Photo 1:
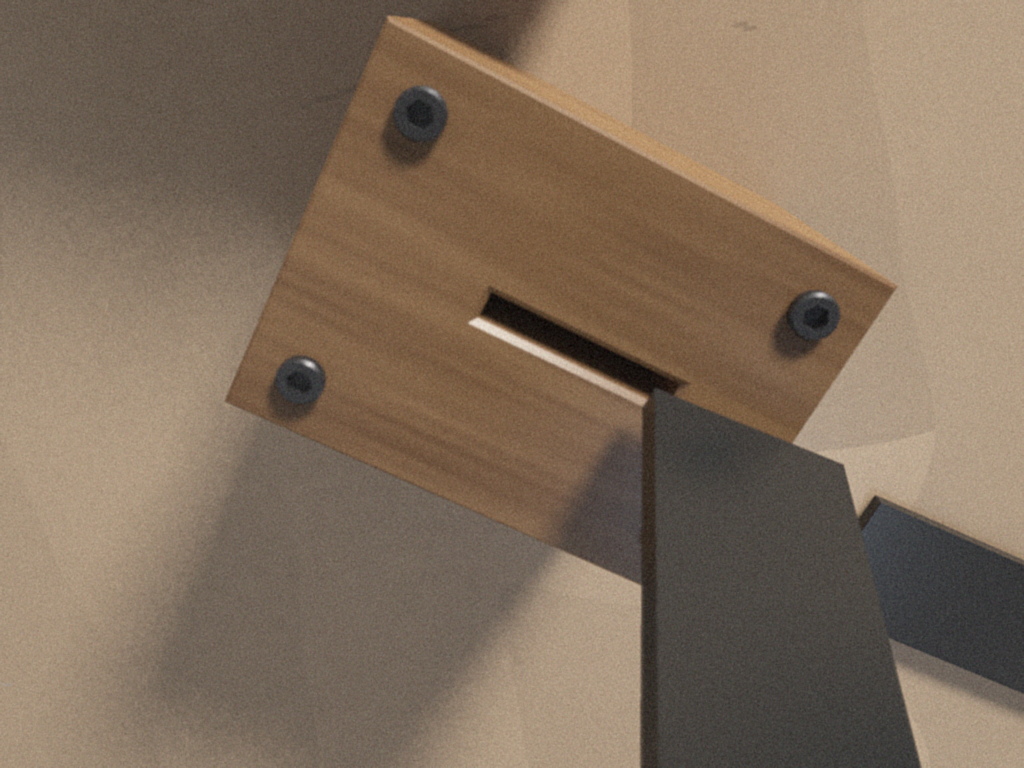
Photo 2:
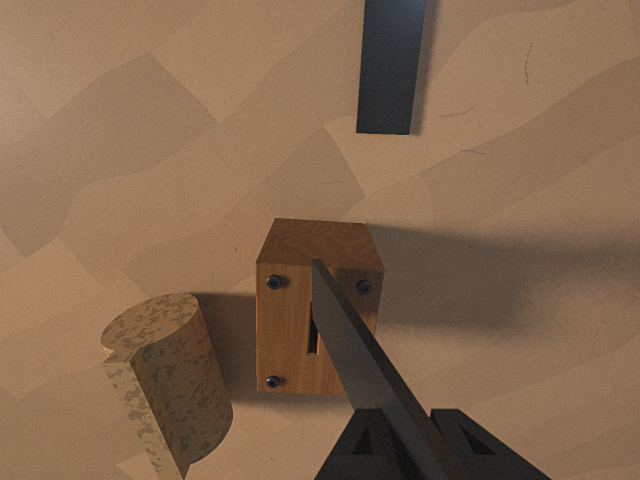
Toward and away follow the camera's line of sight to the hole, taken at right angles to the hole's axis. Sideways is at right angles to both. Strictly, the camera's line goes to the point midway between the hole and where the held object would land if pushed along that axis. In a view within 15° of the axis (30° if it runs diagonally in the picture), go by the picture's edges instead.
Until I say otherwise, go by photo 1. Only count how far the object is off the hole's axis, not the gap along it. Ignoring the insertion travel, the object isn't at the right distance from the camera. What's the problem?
It's too far from the camera.
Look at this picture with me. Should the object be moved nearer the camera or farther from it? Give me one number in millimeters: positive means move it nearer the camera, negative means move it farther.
+12 mm
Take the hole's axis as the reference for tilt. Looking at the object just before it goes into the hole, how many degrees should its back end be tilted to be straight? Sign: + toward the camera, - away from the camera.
+12°
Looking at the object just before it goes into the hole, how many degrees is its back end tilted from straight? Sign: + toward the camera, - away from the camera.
-12°
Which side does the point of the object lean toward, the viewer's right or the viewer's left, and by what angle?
The viewer's right, 12°
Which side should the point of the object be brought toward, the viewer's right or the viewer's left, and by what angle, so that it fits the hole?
The viewer's left, 12°
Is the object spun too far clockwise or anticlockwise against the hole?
anticlockwise
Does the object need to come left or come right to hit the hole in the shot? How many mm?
Left, 11 mm
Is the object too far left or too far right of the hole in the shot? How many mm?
Right, 11 mm
